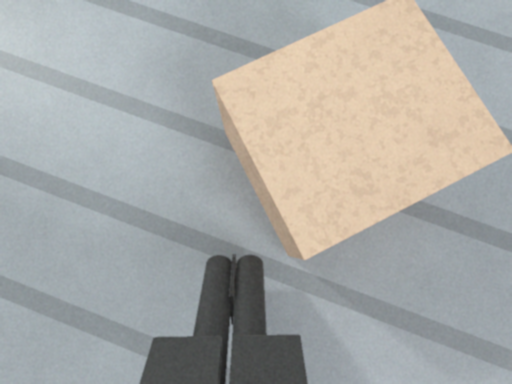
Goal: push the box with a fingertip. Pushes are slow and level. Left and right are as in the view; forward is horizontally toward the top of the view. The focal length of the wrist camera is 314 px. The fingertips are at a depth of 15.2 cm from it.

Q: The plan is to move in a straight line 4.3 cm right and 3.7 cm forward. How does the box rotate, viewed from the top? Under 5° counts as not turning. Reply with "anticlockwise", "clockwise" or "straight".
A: anticlockwise

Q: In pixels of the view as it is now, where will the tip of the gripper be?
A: [320, 192]
